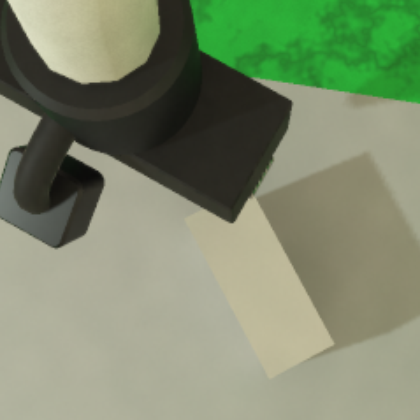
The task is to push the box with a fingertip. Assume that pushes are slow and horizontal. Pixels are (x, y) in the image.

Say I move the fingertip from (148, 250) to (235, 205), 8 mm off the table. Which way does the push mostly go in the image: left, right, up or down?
right

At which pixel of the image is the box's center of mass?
(258, 284)

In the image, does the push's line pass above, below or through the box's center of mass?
Above it

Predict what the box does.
It slides, and turns clockwise by about 40° (seen from above).
